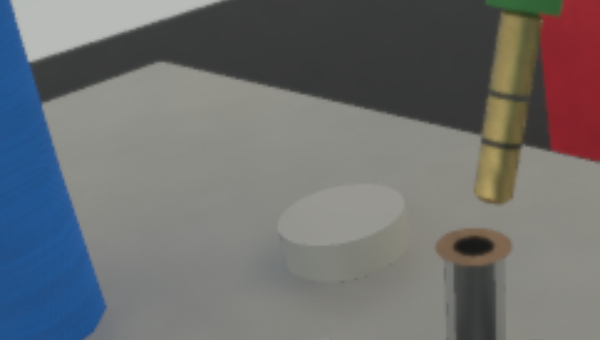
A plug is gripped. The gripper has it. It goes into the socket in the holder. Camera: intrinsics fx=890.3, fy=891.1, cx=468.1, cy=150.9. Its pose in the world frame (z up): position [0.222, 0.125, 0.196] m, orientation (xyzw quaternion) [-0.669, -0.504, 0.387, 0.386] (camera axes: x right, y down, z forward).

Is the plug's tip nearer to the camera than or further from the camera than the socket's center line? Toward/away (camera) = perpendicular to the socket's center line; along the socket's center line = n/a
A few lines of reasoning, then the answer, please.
Tip at (492, 200), socket at (473, 246)
Gap along the axis ≈ 9.7 mm
Pushed straight in, it lands at (492, 254)
Its miss has a component of 8.1 px nearer to the camera
Scale that way ≈ 2.99 px/mm
Offset = 8.1 / 2.99 = 2.7 mm
=> nearer
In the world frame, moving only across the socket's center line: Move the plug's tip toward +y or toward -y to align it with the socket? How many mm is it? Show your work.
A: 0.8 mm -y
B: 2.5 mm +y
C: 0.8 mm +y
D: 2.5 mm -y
Move to the right ≈ -3.1 mm, along [0.20, 0.97, -0.11]
Move further from the camera ≈ 2.7 mm, along [-0.98, 0.20, -0.02]
y: -3.1 × 0.97 + 2.7 × 0.2 = -2.5 mm
=> D
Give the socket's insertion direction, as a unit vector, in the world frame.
[0.00, -0.11, -0.99]
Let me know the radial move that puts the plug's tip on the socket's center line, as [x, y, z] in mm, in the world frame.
[-3.3, -2.5, 0.3]
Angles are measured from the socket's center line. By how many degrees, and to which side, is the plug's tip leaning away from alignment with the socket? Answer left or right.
10 degrees, left
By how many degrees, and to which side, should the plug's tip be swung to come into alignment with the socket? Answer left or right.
10 degrees, right
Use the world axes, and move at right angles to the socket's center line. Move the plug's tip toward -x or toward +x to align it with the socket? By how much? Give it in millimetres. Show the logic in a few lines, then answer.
Move to the right ≈ -3.1 mm, along [0.20, 0.97, -0.11]
Move further from the camera ≈ 2.7 mm, along [-0.98, 0.20, -0.02]
x: -3.1 × 0.2 + 2.7 × -0.98 = -3.3 mm
=> -x, 3.3 mm
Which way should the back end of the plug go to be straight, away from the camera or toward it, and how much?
Toward the camera, 11 degrees.
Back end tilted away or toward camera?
away
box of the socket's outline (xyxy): [452, 236, 494, 256]
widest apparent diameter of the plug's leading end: 28 px
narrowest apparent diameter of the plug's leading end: 7 px
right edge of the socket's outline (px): (494, 245)
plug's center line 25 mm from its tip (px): (517, 42)
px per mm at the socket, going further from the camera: 2.9
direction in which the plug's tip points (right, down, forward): [-0.15, 0.97, 0.21]
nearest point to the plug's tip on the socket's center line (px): (472, 193)
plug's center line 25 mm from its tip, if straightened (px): (490, 46)
